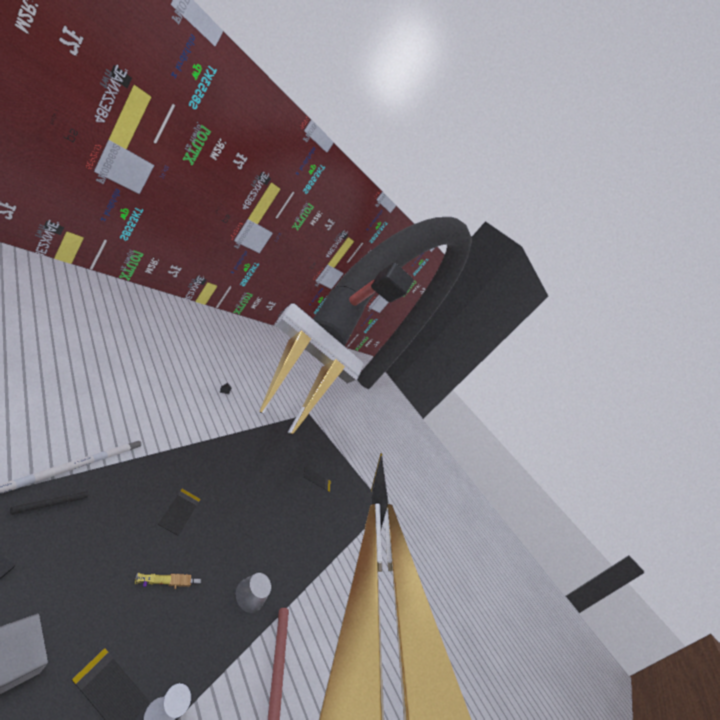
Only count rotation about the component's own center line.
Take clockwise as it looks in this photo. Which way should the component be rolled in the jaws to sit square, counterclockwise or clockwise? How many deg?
17° counterclockwise

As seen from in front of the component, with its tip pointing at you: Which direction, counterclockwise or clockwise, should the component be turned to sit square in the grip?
Clockwise

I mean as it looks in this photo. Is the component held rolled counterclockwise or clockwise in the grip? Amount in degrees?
17° clockwise
